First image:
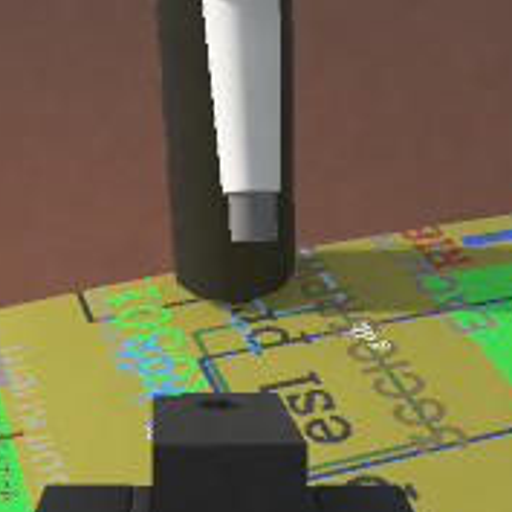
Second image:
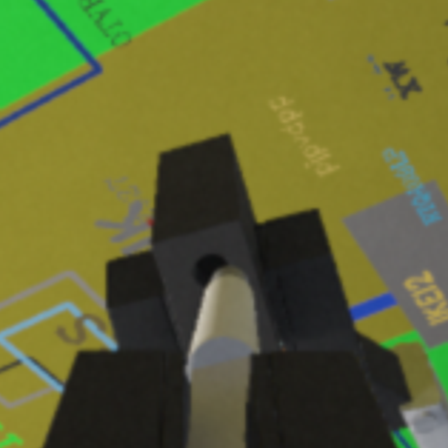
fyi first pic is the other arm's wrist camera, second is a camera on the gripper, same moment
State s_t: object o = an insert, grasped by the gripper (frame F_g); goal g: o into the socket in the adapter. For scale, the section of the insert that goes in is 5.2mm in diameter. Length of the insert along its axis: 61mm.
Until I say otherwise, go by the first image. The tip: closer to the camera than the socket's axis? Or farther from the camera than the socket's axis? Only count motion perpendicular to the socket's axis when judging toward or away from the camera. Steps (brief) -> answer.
The first image: tip at [254, 241], socket at [224, 404]
The second image: tip at [230, 283], socket at [212, 271]
Let g be the gap along the axis, d the offset away from the first image's camera, and s the offset to the right in the first image
s ≈ 3.3 mm
In the first image it looks 18.1 mm out along the axis: 0.98 g + 0.19 d = 18.1
In the second image it looks 1.8 mm out along the axis: 0.38 g - 0.91 d - 0.16 s = 1.8
Solving: g = 17.5 mm, d = 4.8 mm
So: Farther
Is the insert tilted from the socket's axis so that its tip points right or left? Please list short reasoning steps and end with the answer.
Tip at [254, 241]
20 mm back along its center line: [245, 63]
If it were straight, that would be at [253, 62]
The difference has a component of 8.5 px left
At about 9.09 px/mm, that's 8.5 / 9.09 = 0.9 mm
Its back end leans asin(0.9 / 20) = 3° that way, so its tip points right
So: Right
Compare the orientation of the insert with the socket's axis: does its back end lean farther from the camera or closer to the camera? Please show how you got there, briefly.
If it were straight, the insert would be seen about 88° from end-on
It's seen about 90° from end-on
Its back end leans 90 - 88 = 2° farther from the camera, so its tip points closer to the camera
So: Farther
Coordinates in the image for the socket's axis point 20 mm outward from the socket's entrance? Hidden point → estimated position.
[224, 219]
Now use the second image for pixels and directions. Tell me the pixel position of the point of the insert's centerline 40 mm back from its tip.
[220, 417]
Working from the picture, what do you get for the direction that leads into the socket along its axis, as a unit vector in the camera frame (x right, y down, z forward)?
[0.03, -0.48, 0.87]
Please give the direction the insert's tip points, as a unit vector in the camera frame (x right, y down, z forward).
[0.09, -0.45, 0.89]
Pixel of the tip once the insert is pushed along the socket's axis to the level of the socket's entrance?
[226, 239]
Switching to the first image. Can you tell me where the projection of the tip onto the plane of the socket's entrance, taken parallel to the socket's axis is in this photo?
[254, 396]
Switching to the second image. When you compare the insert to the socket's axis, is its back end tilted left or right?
Left
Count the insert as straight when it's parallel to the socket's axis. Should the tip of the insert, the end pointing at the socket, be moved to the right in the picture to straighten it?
No
